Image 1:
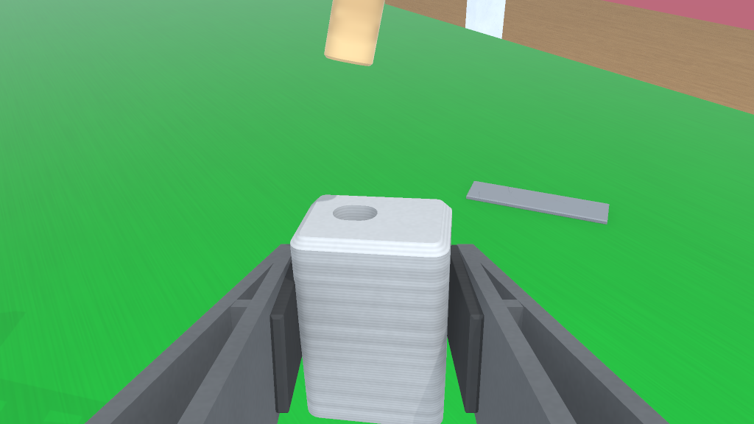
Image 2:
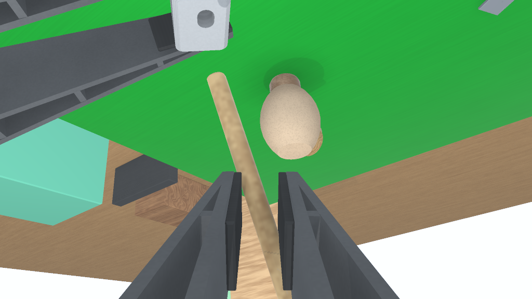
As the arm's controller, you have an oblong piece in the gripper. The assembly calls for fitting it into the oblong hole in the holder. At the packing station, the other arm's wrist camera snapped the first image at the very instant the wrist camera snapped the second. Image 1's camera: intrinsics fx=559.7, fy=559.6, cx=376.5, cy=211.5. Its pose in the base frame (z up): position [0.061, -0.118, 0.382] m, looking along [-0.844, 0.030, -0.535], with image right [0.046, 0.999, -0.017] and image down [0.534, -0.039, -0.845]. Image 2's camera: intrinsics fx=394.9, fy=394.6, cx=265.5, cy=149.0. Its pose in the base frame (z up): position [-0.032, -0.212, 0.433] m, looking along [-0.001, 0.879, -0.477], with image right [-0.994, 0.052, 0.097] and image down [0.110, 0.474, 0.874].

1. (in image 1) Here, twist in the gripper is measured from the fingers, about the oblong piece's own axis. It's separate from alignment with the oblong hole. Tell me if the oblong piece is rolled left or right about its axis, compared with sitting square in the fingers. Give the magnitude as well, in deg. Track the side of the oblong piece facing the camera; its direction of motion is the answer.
right, 12°

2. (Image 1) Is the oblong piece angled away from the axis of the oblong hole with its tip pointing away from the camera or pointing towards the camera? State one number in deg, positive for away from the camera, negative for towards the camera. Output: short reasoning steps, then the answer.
If it were straight, the oblong piece would be seen about 79° from end-on
It's seen about 86° from end-on
Its back end leans 86 - 79 = 7° away from the camera, so its tip points towards the camera
So: -7

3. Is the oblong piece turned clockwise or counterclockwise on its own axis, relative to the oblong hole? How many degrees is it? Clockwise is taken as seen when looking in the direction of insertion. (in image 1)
counterclockwise, 23°

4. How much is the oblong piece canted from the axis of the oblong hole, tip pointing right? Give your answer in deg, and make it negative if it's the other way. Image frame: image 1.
-13
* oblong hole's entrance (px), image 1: (355, 212)
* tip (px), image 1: (348, 61)
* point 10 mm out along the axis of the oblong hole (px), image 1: (352, 156)
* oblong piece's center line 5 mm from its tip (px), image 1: (354, 26)
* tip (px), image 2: (216, 77)
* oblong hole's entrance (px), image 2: (205, 19)
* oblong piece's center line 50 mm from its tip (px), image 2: (270, 240)
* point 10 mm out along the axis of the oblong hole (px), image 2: (209, 41)
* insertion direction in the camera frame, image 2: [-0.20, -0.86, 0.48]
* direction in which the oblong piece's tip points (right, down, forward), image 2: [-0.32, -0.91, 0.26]
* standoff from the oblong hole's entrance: 24.8 mm
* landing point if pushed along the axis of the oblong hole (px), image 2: (205, 19)
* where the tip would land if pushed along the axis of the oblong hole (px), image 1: (355, 212)
